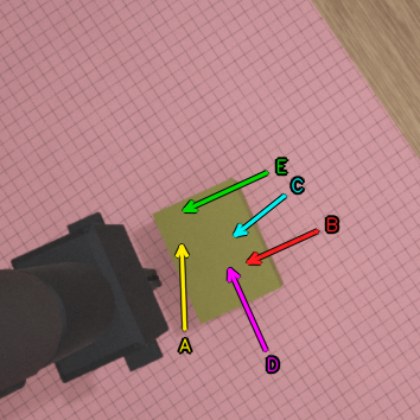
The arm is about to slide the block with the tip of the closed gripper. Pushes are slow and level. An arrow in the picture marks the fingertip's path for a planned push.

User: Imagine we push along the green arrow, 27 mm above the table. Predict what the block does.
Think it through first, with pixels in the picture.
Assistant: The push goes from (266, 173) to (185, 210).
In the picture, it goes mostly left.
The center of mass is at (220, 249).
The push's line passes above the center of mass.
Pushing left, above the center of mass, turns it counterclockwise.
Answer: It slides, and turns counterclockwise by about 35° (seen from above).
